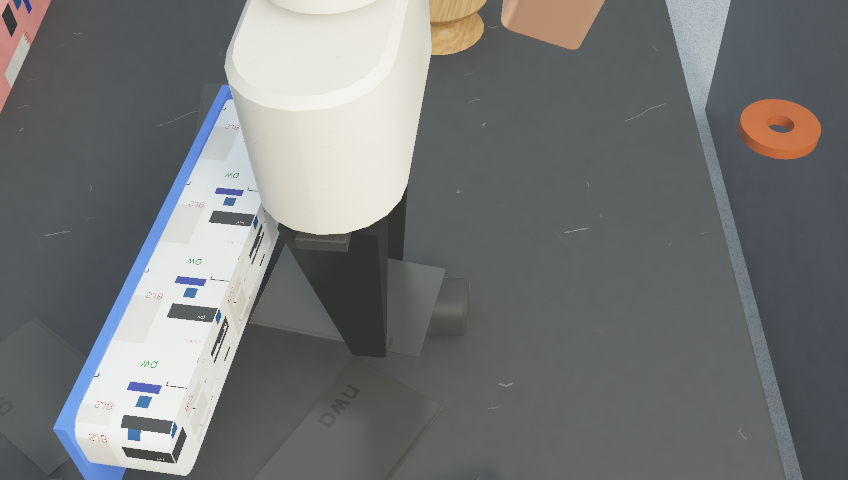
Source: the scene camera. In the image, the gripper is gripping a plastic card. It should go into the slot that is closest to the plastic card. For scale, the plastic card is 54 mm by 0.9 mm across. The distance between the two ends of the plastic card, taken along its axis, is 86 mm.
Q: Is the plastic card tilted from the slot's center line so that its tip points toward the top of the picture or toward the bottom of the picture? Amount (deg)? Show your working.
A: Tip at (268, 280)
50 mm back along its center line: (362, 298)
If it were straight, that would be at (365, 290)
The difference has a component of 7.8 px toward the bottom of the picture
At about 2.01 px/mm, that's 7.8 / 2.01 = 3.9 mm
Its tail end leans asin(3.9 / 50) = 4° that way, so its tip points toward the top of the picture
Answer: Up, 4°
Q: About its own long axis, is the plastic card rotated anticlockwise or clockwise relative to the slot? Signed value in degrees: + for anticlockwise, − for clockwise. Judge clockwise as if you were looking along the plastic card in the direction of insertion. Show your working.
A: Across its tip, its midline runs from (250, 320) to (286, 242)
Matched to the slot, that would run from (249, 319) to (286, 243)
So it's rolled about 2° anticlockwise
Answer: 2
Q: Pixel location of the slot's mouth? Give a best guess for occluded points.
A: (255, 279)
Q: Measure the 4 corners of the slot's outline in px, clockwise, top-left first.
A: (270, 237), (270, 241), (239, 325), (238, 321)
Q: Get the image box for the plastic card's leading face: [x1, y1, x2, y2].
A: [249, 241, 286, 321]
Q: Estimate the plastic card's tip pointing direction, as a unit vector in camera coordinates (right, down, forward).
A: [-0.97, -0.17, 0.19]
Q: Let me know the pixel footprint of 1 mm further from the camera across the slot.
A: 0.6
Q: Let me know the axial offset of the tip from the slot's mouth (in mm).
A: 6.9 mm
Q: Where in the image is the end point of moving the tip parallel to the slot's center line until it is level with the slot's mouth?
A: (255, 278)
